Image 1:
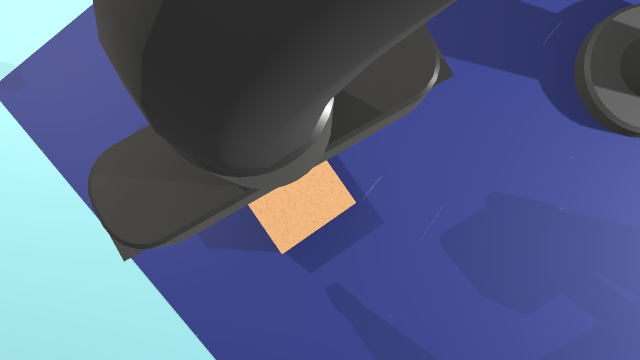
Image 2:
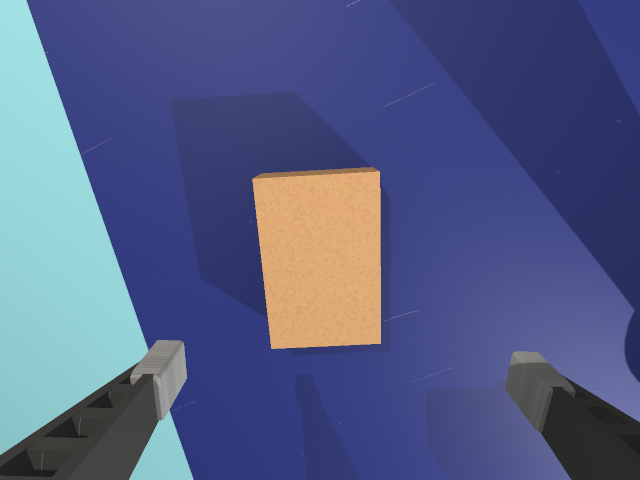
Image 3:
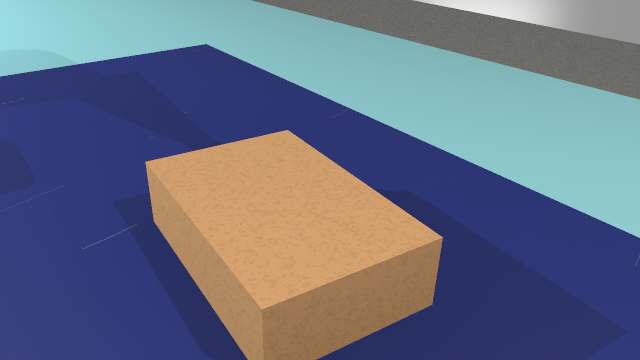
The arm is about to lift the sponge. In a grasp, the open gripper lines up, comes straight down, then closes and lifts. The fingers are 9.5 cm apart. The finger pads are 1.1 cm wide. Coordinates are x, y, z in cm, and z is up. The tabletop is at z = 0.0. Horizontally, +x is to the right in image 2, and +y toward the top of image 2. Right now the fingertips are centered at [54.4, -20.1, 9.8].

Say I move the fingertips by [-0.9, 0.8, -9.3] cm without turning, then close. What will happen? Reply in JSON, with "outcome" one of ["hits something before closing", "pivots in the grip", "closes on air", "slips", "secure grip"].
{"outcome": "secure grip"}

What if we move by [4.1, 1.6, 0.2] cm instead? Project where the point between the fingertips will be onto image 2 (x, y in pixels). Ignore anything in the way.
[497, 319]

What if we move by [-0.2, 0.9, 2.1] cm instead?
[347, 389]

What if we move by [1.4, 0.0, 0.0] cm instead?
[394, 365]

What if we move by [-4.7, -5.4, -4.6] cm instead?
[237, 401]

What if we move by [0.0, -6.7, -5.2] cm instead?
[336, 414]
